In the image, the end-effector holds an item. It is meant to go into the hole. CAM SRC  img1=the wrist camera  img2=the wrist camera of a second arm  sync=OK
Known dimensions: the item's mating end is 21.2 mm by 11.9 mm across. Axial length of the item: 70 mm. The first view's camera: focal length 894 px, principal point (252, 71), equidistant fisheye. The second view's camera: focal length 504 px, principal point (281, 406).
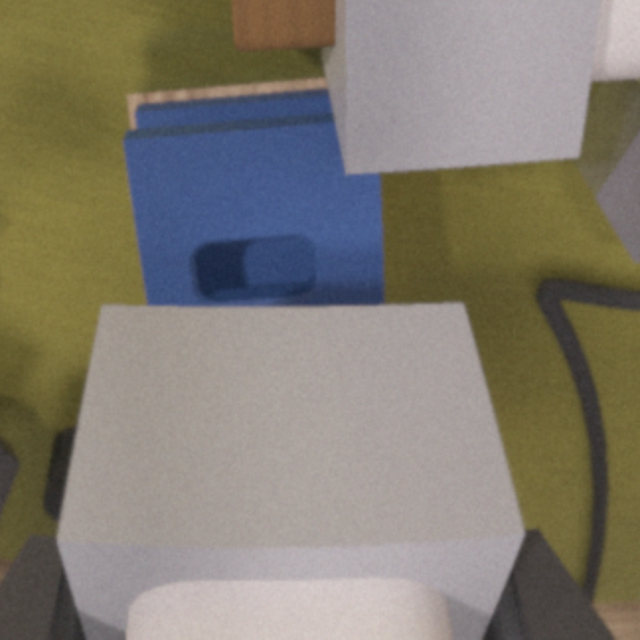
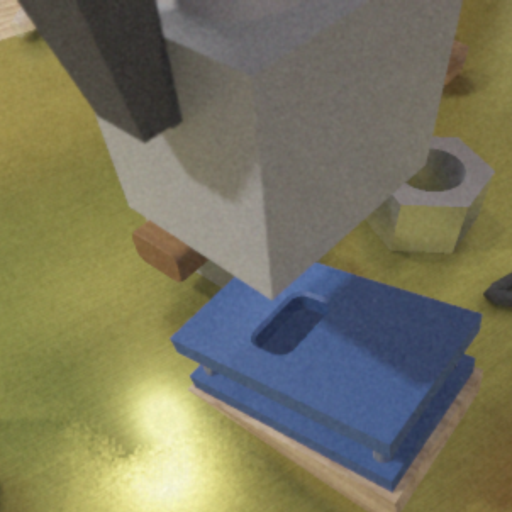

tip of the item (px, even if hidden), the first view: (278, 333)
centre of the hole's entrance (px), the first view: (256, 272)
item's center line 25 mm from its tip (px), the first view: (282, 454)
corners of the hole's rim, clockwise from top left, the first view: (192, 246), (313, 237), (317, 296), (200, 306)
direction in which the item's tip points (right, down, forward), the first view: [0.00, -0.45, 0.89]
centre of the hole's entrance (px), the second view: (291, 321)
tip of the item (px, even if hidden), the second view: (282, 244)
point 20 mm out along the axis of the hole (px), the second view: (276, 260)
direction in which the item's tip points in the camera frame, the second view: [0.05, 0.49, 0.87]
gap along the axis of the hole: 22.1 mm
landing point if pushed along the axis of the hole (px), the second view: (298, 313)
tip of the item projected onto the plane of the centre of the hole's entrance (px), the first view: (274, 270)
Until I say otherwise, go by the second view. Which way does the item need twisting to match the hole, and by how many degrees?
Counterclockwise, 5.0°
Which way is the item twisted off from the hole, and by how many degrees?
Clockwise, 5.0°
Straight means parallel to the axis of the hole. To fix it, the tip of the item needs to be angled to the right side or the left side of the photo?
It needs to be angled to the right side.
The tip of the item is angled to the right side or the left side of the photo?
It is angled to the left side.
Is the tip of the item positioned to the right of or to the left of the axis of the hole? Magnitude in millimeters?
2.3 mm right
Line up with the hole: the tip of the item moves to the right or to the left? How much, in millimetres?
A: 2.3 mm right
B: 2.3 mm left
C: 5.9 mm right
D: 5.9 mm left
B
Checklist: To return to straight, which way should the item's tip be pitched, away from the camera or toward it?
The tip should be pitched 9.4° toward the camera.
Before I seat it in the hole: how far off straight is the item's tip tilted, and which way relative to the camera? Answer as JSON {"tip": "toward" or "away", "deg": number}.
{"tip": "away", "deg": 9.4}
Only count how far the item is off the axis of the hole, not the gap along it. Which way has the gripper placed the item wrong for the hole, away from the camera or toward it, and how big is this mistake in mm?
Away from the camera, 2.5 mm.
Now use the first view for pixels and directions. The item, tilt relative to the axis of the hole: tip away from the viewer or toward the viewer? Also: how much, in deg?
11.8° toward
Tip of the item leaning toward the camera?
Yes
